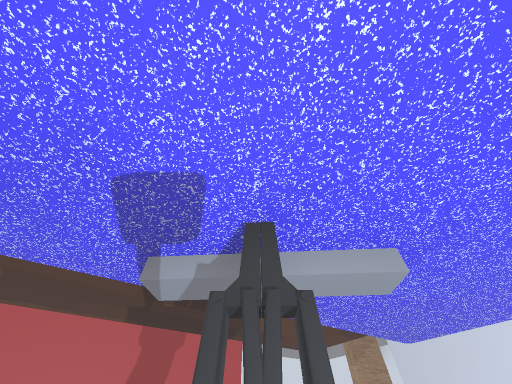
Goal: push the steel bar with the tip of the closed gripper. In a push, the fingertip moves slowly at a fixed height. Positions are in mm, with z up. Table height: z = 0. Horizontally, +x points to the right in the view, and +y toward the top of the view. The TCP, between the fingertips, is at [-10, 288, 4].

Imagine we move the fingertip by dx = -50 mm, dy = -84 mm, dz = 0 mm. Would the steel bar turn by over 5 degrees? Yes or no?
Yes

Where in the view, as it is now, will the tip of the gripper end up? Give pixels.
[204, 287]

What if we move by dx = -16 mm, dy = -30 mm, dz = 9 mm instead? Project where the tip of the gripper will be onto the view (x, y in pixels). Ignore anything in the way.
[237, 267]

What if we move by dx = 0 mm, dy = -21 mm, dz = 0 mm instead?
[259, 248]
